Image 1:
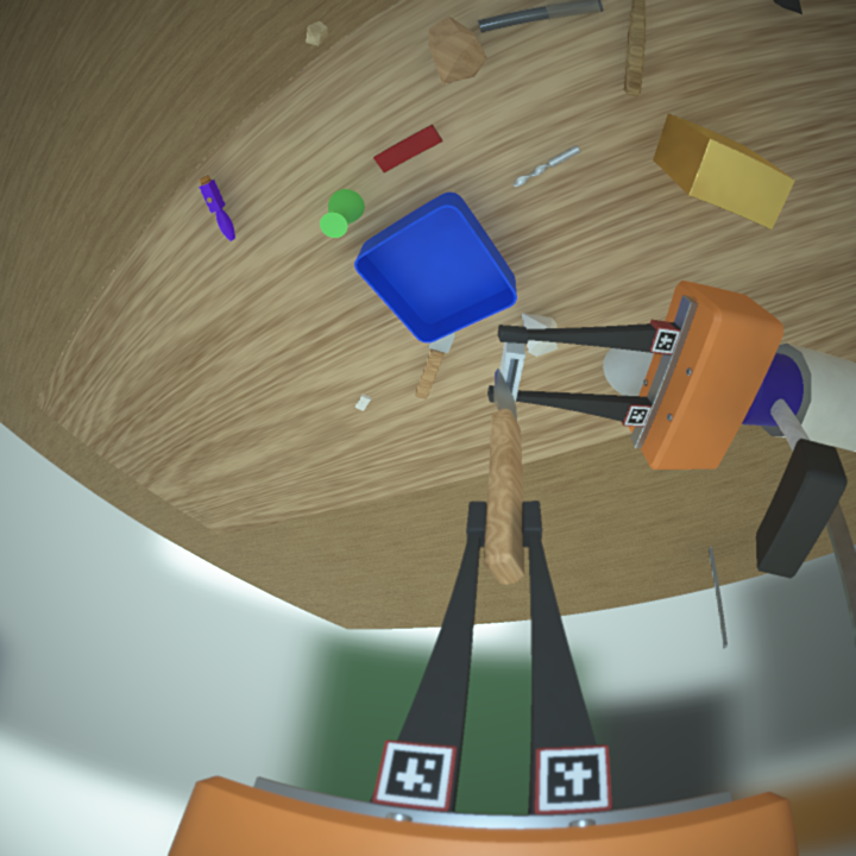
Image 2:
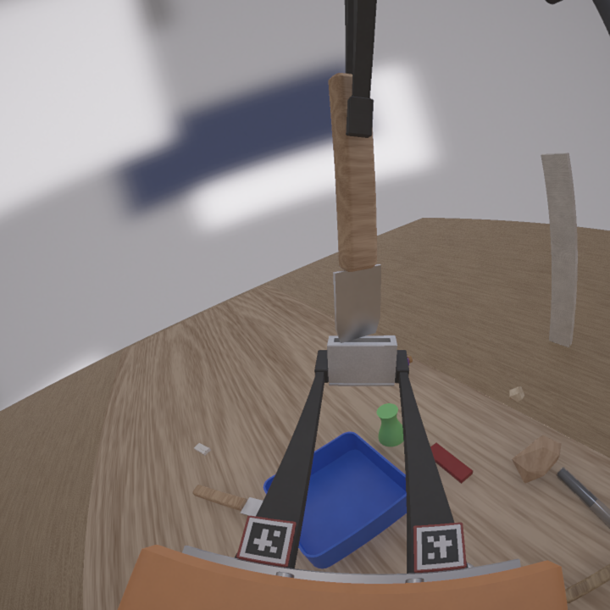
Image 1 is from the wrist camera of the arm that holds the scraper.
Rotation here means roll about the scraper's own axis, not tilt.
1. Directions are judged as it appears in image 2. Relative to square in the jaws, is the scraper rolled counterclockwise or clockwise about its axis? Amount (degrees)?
counterclockwise, 23°
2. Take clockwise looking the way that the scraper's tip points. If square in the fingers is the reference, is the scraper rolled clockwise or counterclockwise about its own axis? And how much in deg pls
counterclockwise, 23°
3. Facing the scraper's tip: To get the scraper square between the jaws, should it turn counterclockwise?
yes
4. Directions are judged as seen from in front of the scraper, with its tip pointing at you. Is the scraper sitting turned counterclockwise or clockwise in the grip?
clockwise
